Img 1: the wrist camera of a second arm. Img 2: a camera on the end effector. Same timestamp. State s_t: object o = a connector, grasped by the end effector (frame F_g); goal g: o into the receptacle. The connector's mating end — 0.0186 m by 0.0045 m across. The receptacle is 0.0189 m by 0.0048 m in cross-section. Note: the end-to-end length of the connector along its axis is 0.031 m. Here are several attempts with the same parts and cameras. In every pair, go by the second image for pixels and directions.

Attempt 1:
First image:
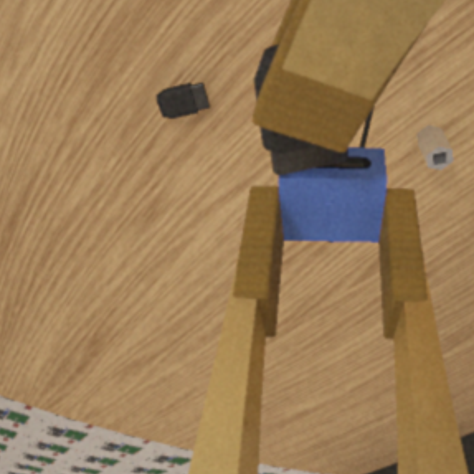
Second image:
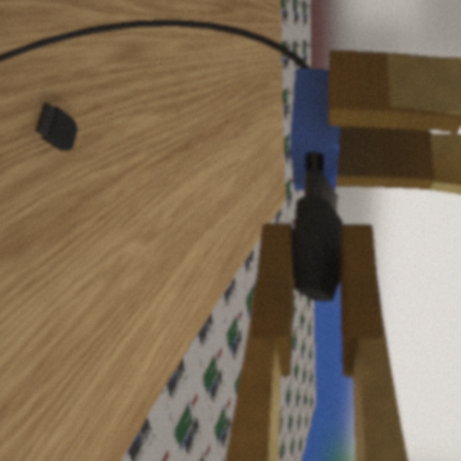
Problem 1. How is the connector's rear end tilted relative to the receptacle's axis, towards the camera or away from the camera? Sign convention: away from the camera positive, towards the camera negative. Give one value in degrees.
1
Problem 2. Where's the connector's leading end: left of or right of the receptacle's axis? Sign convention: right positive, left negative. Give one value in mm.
2.3

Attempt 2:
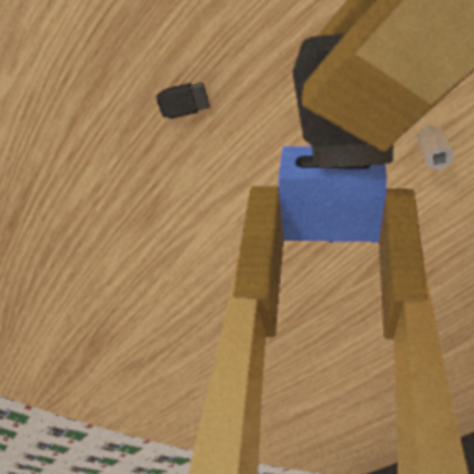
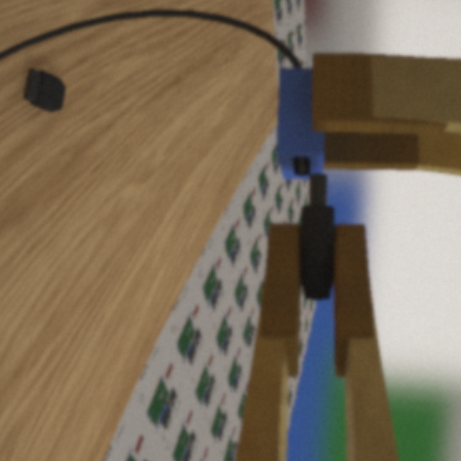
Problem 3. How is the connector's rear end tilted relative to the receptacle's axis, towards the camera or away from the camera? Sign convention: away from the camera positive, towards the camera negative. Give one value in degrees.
6
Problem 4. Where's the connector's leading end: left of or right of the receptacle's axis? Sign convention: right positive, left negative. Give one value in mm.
4.4

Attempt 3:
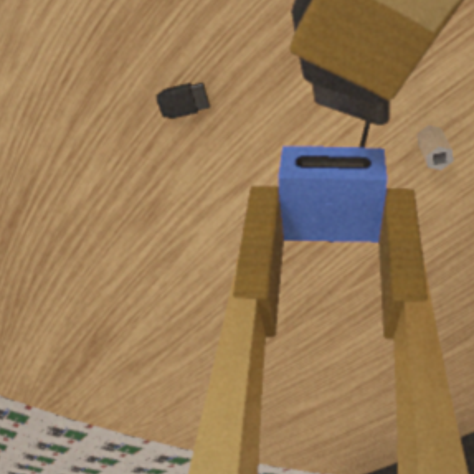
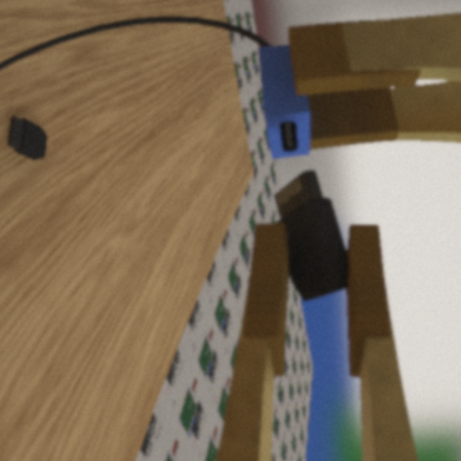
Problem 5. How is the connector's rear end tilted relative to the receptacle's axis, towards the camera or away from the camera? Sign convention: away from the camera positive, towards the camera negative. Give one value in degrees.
6
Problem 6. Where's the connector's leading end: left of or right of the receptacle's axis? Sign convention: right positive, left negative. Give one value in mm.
-0.3

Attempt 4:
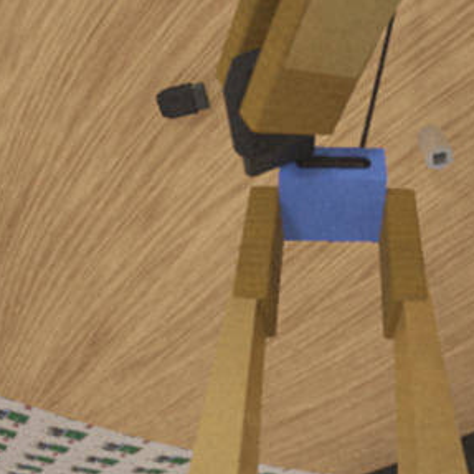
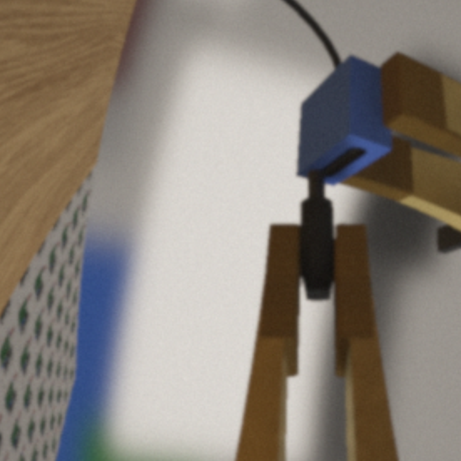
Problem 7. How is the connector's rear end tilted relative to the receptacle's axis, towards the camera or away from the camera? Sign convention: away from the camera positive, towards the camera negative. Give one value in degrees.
2
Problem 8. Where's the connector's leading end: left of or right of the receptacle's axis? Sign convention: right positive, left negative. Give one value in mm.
-6.2
